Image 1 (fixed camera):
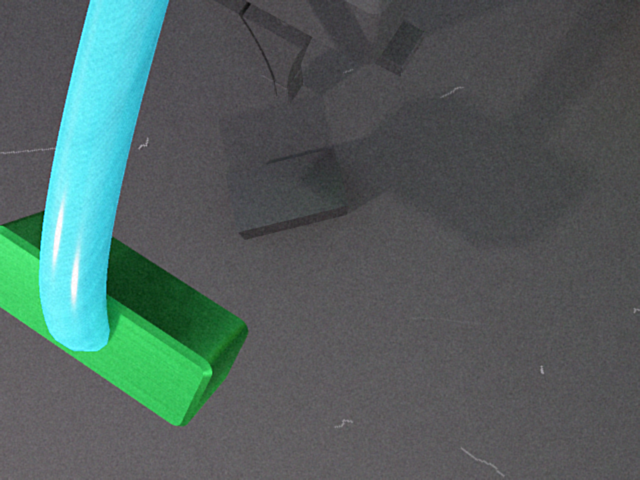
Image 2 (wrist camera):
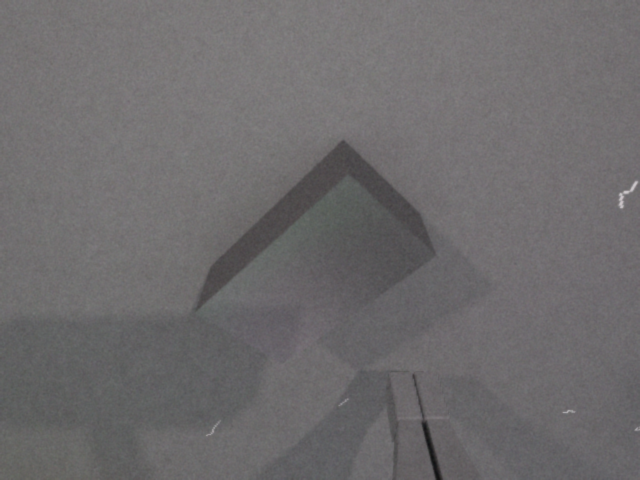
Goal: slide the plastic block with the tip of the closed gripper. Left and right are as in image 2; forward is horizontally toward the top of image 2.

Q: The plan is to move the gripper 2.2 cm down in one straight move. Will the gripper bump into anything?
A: Yes.

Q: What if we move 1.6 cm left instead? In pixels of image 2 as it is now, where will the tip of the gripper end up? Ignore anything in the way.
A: (358, 384)
